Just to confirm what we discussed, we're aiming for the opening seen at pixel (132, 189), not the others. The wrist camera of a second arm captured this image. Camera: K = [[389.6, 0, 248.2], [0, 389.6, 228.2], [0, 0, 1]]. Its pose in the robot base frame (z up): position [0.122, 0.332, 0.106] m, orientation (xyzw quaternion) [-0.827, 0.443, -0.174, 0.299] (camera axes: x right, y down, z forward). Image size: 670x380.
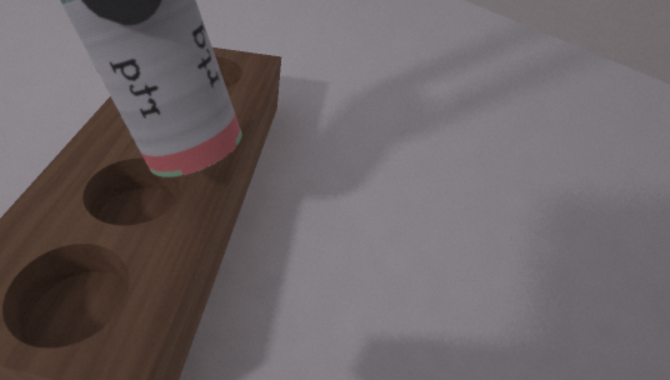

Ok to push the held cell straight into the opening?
Not yet. Swing the held cell's tail end 15 degrees to the right and 16 degrees nearer to the camera, pivoting on its leading end. Shift the held cell 0.0189 m to the left and 0.0057 m further from the camera. Then slide it straight in.
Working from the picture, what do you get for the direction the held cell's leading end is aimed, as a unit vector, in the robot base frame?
[0.02, -0.37, -0.93]
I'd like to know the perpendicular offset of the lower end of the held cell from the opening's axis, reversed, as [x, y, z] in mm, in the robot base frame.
[-10.3, 16.8, 0.0]
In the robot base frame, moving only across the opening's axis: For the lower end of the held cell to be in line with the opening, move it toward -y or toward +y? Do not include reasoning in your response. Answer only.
+y
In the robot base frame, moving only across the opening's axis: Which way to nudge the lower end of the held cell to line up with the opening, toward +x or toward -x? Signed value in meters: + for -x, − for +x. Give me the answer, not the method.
0.0103
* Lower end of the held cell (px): (195, 149)
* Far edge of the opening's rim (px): (129, 159)
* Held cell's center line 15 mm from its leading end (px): (172, 96)
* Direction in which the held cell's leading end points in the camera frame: [0.30, 0.75, 0.59]
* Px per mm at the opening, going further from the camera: 2.3
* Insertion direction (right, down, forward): [-0.02, 0.65, 0.76]
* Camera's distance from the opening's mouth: 12.0 cm
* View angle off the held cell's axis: 67 degrees
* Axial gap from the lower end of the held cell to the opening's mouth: 0.0153 m
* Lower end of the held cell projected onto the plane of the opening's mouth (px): (199, 191)
